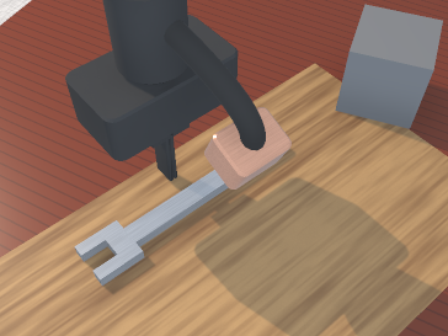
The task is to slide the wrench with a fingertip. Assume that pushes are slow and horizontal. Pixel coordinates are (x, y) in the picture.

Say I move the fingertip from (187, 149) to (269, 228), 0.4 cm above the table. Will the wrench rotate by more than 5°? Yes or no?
Yes
